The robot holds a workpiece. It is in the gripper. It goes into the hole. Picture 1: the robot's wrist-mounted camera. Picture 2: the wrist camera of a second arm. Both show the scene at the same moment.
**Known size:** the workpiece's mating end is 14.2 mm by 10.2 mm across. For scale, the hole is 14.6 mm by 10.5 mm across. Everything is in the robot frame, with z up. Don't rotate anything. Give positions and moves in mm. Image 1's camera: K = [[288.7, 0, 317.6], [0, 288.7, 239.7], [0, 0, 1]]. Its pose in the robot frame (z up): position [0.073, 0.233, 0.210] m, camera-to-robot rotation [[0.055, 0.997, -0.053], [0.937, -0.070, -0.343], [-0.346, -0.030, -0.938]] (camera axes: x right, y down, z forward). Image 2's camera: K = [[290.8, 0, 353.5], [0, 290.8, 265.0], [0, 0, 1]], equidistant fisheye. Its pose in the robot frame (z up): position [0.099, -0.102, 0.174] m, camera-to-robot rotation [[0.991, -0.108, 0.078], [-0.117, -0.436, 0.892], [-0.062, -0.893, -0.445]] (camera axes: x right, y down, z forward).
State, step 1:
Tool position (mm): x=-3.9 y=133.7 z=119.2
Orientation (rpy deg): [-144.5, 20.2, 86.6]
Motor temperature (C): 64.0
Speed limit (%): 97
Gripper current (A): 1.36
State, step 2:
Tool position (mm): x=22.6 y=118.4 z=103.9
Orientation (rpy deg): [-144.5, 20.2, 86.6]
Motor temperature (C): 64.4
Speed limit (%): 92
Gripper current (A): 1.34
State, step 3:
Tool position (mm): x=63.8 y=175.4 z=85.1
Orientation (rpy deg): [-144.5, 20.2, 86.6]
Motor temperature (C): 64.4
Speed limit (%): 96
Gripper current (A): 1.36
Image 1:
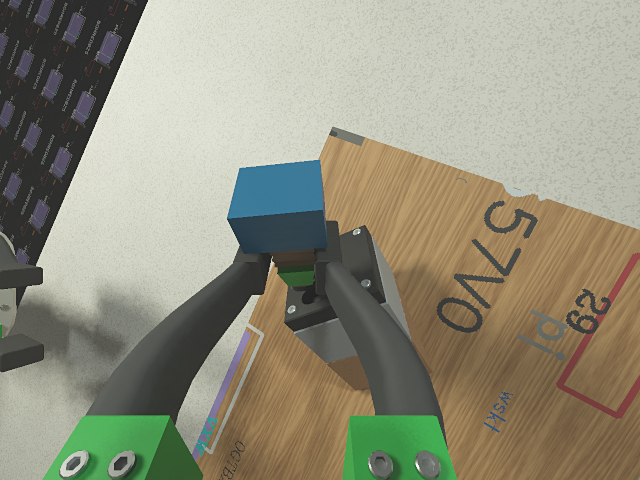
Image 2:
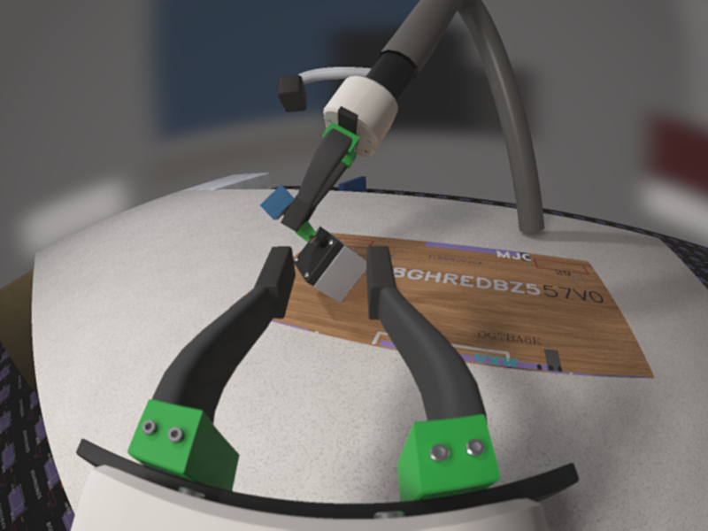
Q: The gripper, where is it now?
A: x=63.8 y=175.4 z=85.1
